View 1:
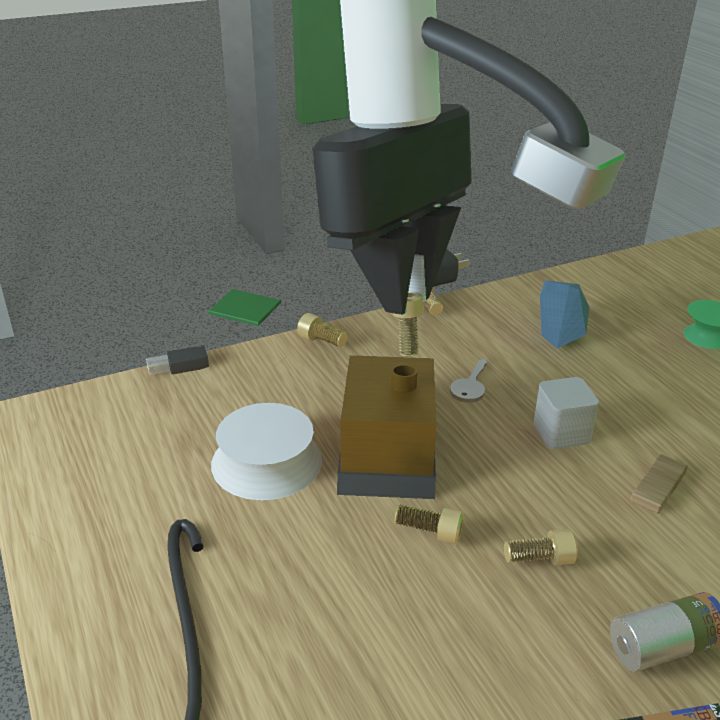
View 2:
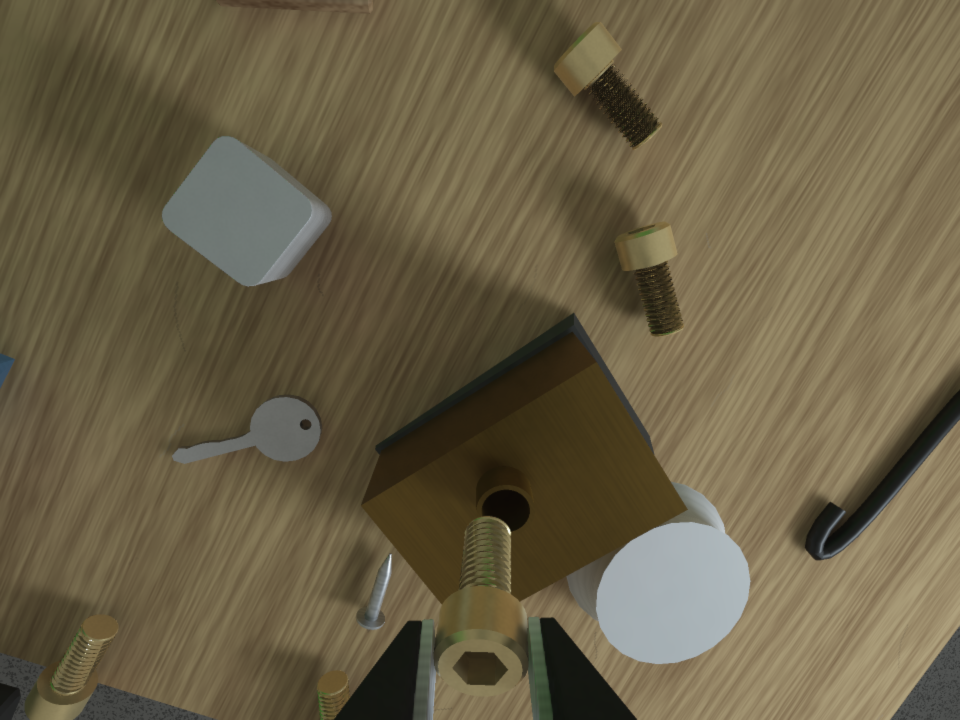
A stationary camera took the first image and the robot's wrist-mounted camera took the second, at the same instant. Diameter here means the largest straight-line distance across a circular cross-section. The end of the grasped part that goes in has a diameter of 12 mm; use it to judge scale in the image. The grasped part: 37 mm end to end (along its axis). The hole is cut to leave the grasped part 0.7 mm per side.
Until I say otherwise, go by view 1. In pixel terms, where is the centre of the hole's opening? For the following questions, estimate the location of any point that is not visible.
[404, 370]
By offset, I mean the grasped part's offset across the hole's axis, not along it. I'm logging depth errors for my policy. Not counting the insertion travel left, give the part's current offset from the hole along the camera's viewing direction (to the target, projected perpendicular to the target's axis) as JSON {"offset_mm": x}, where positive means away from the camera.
{"offset_mm": 4.4}
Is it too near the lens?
No
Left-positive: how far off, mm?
-2.6 mm
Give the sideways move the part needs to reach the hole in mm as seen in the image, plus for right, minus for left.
-2.6 mm
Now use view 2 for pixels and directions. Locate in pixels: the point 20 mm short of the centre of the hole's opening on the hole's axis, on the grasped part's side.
[510, 558]
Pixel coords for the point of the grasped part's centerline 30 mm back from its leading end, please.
[481, 637]
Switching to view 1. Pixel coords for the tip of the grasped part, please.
[409, 353]
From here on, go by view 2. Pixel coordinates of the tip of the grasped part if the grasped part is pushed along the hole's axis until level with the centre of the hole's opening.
[487, 511]
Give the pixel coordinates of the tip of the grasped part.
[488, 533]
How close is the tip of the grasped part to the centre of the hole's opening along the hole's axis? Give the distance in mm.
9.7 mm
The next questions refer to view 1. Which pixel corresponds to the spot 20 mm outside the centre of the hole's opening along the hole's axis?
[405, 341]
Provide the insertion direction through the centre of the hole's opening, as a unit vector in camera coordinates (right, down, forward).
[-0.01, 0.88, 0.48]
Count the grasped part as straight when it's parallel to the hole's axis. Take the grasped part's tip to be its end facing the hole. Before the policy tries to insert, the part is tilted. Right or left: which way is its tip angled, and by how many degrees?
Right, 4.3 degrees
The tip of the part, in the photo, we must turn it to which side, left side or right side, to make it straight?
left
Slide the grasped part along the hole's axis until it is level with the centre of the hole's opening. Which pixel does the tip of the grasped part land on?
[408, 367]
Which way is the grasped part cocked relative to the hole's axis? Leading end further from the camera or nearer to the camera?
Nearer
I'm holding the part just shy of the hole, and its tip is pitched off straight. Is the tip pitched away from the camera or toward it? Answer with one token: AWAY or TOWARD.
TOWARD
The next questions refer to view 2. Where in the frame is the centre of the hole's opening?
[505, 511]
